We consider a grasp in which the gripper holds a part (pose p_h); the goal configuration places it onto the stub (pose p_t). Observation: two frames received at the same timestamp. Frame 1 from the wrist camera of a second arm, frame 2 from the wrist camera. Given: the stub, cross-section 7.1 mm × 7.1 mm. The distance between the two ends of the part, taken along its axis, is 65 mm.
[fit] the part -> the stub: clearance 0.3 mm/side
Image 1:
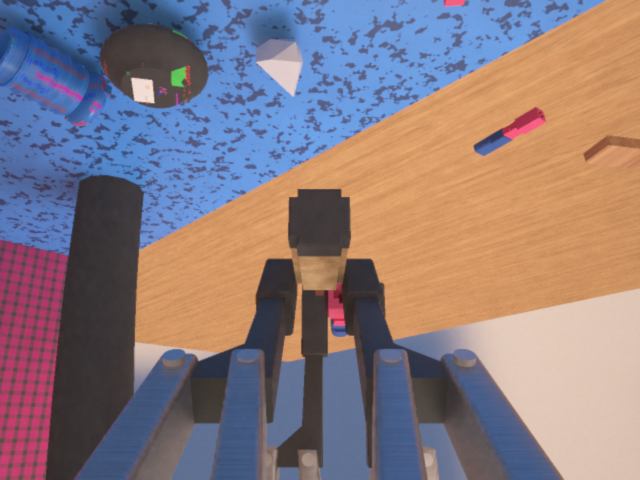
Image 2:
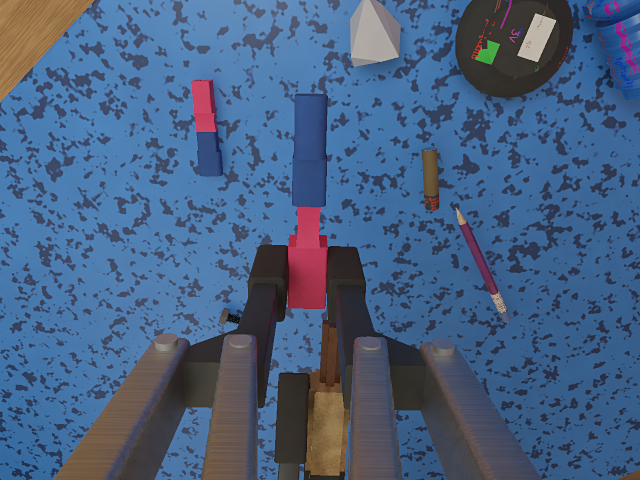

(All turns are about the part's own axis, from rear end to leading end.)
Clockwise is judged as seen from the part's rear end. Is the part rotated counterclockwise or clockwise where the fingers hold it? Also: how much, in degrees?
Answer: 0°
